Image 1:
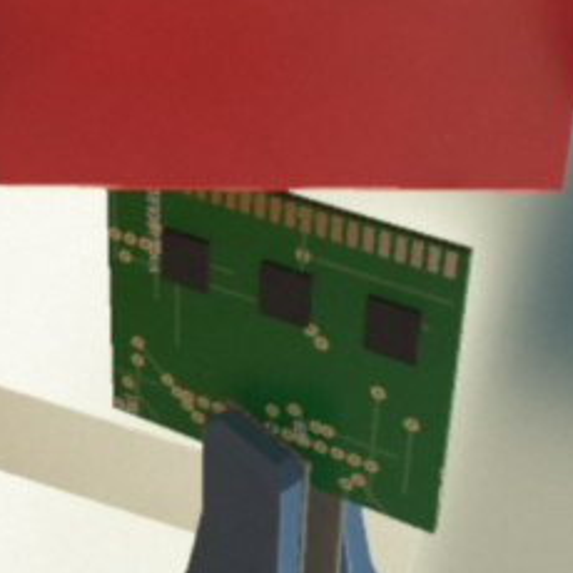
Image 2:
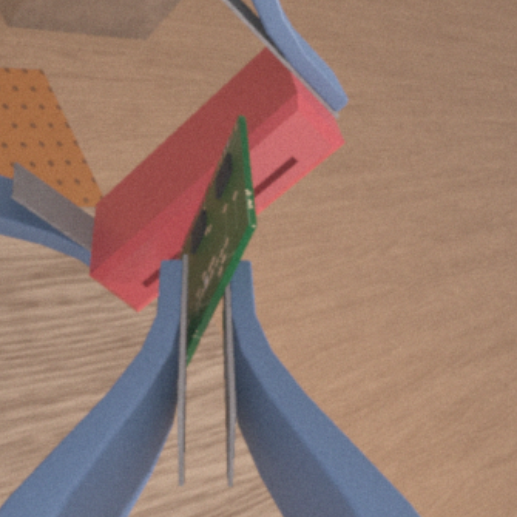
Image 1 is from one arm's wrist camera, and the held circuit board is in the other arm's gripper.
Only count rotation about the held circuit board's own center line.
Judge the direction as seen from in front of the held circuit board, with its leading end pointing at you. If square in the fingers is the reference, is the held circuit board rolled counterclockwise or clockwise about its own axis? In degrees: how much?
counterclockwise, 21°

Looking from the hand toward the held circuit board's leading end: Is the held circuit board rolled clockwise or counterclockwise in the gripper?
clockwise

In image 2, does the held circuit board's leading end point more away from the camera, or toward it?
away
